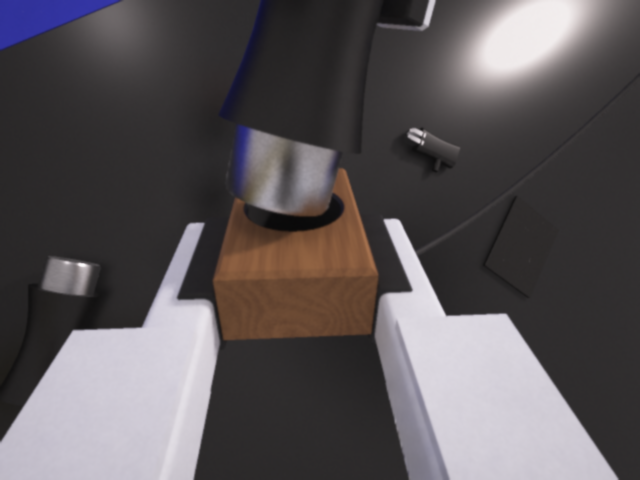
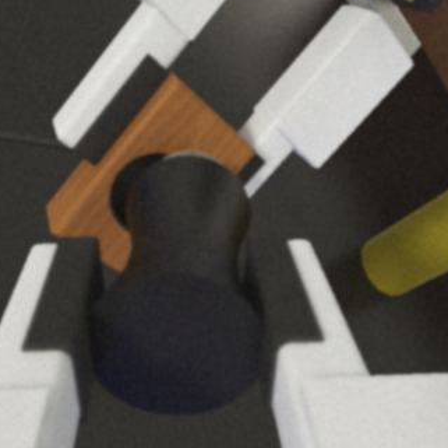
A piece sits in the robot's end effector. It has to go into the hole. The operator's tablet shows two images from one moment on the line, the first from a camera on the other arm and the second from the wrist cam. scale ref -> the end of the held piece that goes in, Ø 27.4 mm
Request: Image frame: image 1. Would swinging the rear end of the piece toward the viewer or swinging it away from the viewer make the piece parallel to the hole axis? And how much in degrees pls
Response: Toward, 13 degrees
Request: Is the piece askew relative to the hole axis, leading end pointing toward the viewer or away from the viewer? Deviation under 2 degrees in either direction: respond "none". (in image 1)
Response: Toward
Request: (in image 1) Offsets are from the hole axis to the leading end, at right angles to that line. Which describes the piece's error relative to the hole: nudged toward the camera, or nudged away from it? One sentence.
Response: It's nudged toward the camera.
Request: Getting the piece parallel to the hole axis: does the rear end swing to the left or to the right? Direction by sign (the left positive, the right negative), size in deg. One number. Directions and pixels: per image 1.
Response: 15
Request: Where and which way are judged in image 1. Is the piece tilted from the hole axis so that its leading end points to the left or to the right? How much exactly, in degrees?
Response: Left, 15 degrees
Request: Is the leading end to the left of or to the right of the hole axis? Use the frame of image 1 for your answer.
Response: Left
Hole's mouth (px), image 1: (294, 205)
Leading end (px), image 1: (276, 198)
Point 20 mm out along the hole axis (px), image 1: (292, 139)
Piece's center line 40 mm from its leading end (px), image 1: (314, 33)
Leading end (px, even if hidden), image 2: (191, 190)
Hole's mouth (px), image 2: (155, 196)
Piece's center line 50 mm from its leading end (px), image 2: (182, 278)
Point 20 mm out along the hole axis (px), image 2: (171, 225)
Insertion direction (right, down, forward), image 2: [-0.33, -0.52, 0.79]
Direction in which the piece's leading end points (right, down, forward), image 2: [0.00, -0.53, 0.85]
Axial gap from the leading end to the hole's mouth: 7.4 mm
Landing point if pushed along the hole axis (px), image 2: (184, 181)
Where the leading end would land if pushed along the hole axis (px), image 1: (278, 222)
